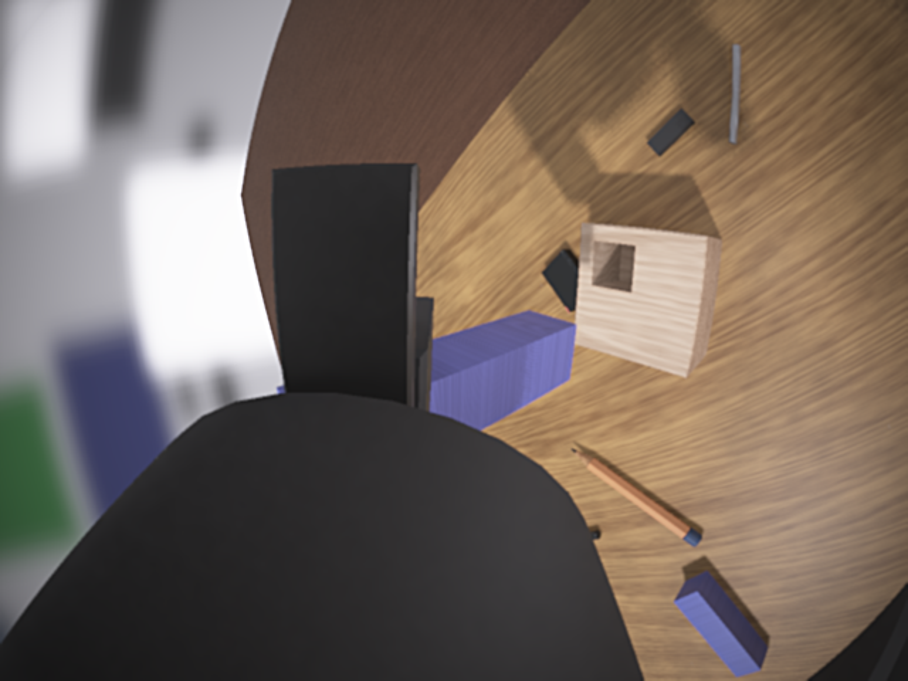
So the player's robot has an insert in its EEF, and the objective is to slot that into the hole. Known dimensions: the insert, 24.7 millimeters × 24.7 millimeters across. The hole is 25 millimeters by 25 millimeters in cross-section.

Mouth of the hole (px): [612, 266]
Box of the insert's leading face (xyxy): [524, 310, 576, 379]
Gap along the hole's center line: 60 mm
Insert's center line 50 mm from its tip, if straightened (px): [463, 374]
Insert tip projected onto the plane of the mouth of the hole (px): [609, 322]
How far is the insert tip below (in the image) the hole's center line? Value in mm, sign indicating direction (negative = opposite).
+29
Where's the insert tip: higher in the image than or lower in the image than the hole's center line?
Lower
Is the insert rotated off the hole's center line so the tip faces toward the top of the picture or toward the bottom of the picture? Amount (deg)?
Up, 3 degrees
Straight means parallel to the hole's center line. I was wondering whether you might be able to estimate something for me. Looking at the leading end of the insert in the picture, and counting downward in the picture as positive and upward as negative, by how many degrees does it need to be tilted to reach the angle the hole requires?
+3°
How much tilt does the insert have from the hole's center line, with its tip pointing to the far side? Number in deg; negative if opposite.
-1
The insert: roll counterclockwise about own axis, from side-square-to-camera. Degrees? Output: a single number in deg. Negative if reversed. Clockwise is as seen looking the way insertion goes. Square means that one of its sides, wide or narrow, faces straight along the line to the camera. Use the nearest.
-36
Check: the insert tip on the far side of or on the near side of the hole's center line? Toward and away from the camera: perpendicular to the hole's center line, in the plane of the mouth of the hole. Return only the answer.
Far side
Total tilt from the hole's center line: 3 degrees
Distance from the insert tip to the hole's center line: 31 mm
